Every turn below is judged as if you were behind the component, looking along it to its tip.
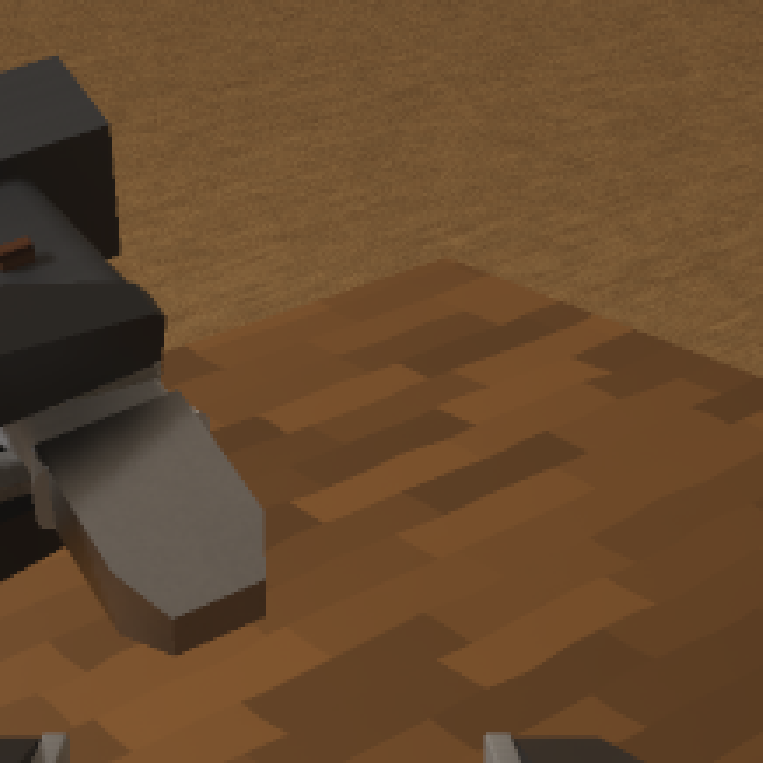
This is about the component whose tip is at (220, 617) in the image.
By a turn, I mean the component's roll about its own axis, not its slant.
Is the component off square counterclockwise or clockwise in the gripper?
Clockwise

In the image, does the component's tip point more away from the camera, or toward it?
Toward
